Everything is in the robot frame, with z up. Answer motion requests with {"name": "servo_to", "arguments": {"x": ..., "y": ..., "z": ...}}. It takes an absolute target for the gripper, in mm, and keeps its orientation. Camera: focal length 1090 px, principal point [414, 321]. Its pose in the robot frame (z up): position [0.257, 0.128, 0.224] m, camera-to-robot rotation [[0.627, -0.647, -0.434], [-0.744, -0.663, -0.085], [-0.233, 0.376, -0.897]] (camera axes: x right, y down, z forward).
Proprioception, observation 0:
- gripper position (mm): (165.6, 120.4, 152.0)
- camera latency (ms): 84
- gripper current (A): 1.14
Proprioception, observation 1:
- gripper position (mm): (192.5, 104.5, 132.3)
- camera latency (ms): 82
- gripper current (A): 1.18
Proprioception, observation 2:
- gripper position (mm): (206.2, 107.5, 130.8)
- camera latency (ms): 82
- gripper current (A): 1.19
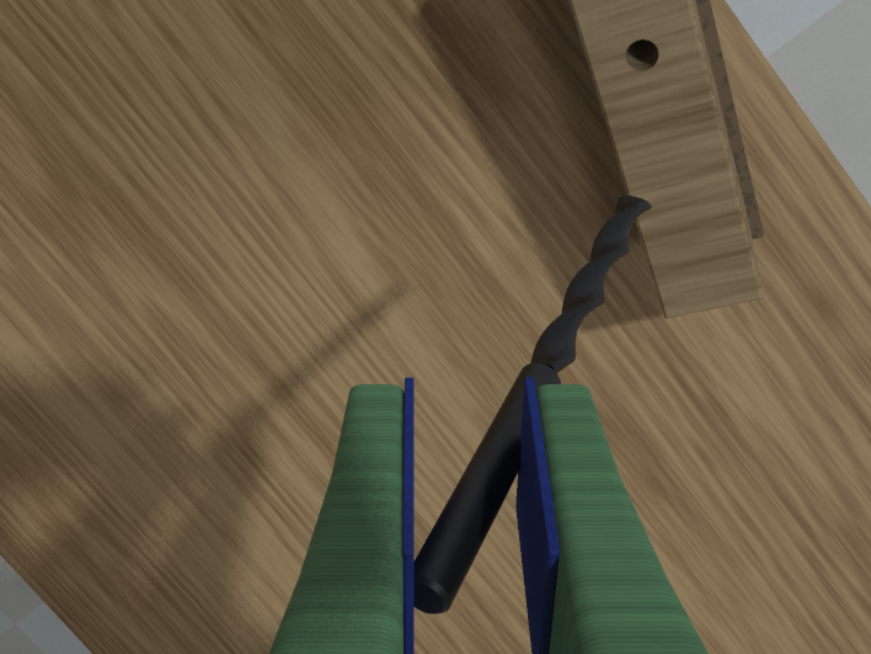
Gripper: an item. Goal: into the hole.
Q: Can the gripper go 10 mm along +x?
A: {"name": "servo_to", "arguments": {"x": 216.2, "y": 107.5, "z": 130.8}}
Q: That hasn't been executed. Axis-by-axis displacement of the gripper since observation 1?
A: (13.7, 3.0, -1.5)
